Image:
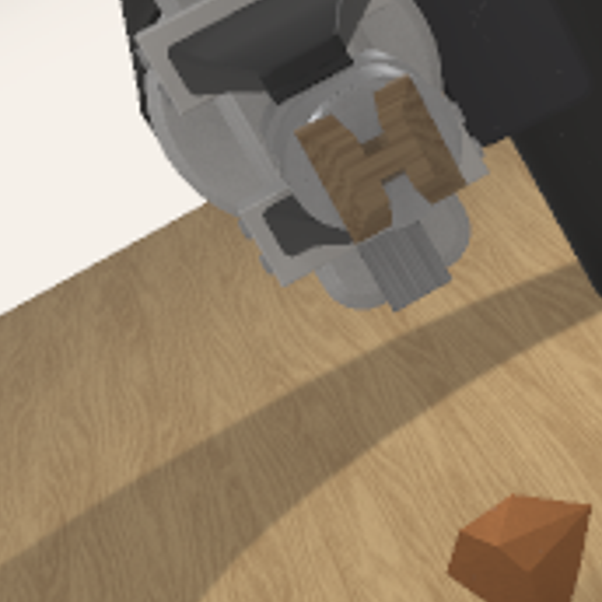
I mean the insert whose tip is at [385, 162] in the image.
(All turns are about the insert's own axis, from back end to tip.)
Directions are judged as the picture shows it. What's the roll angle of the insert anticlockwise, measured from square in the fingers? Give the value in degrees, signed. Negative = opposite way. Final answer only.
-2
